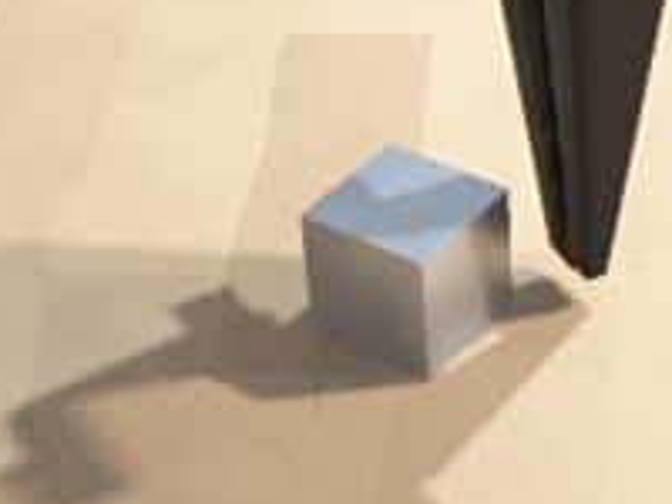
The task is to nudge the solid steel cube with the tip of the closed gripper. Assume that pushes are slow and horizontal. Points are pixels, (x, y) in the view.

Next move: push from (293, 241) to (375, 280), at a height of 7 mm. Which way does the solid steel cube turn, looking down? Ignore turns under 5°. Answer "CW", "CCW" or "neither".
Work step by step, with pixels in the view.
In the view, it goes mostly right.
The center of mass is at (409, 260). Projected to the push's height, it's at (411, 296).
The push's line passes through the center of mass.
Pushing right, through the center of mass, slides it with almost no turn.
Answer: neither
